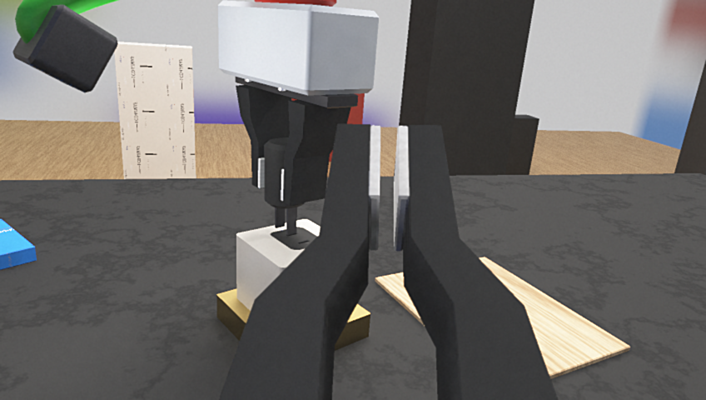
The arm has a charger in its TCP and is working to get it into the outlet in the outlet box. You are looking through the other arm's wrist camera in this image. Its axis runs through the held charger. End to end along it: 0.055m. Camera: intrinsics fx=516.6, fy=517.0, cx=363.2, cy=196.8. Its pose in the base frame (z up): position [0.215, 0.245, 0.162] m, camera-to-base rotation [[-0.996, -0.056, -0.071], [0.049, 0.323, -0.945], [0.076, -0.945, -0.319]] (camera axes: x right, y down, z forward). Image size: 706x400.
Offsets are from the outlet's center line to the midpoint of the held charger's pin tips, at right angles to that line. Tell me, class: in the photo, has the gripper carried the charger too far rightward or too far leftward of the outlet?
It has carried it too far leftward.
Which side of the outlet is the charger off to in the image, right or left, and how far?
Left, 7 mm
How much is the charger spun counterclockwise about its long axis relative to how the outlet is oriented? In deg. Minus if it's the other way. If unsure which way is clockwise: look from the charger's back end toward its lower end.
1
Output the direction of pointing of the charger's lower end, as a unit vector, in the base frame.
[-0.01, 0.00, -1.00]
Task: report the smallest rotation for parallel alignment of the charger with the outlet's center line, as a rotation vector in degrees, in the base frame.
[0, -1, 0]
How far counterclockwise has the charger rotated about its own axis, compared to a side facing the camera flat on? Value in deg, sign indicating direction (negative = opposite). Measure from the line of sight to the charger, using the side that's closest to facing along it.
33
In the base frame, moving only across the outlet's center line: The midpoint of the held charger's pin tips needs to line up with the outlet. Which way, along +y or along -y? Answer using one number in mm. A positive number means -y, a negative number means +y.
-4
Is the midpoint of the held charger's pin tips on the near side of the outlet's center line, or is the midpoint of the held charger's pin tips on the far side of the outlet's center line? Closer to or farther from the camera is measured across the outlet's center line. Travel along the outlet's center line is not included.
Far side
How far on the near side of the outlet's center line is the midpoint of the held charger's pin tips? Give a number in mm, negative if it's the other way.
-4
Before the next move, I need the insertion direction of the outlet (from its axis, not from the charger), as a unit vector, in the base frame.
[0.00, 0.00, -1.00]
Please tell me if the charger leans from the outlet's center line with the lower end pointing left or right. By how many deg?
Right, 1°
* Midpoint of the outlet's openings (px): x=297, y=237
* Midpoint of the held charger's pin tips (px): x=285, y=230
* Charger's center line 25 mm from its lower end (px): x=286, y=191
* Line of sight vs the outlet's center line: 67°
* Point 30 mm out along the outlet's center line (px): x=299, y=189
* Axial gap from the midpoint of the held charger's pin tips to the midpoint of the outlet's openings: 3 mm
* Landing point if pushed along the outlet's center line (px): x=285, y=234
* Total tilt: 1°
